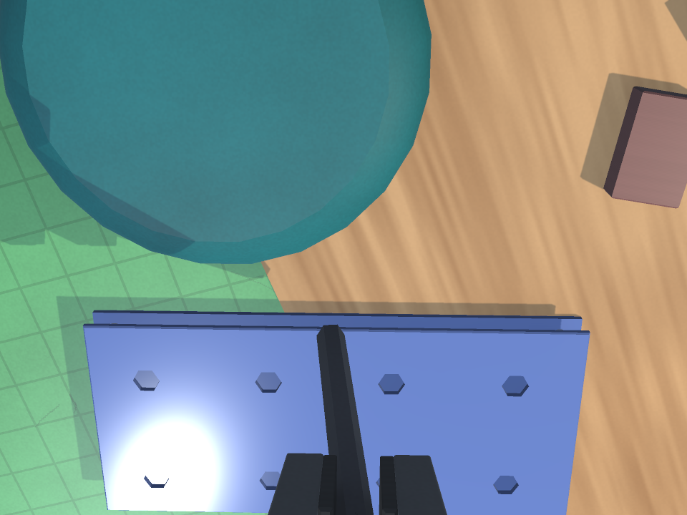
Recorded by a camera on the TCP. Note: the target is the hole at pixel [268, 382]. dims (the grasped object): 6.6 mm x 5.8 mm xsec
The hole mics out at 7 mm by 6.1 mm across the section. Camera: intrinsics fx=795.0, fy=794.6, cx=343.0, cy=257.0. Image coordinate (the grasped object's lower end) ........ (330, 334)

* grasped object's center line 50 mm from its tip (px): (350, 484)
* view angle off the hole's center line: 31°
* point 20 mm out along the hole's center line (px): (258, 426)
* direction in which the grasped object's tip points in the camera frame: [-0.09, -0.46, 0.89]
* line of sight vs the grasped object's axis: 33°
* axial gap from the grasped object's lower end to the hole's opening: 11.1 mm
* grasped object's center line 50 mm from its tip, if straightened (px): (319, 464)
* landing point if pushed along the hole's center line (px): (332, 313)
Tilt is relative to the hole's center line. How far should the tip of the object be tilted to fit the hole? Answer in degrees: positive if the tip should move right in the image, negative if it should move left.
+7°
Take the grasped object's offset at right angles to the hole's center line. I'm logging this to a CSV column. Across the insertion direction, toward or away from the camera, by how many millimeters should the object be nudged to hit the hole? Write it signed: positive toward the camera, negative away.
-22.3
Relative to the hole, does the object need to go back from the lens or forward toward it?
Back from the lens, 22.3 mm.
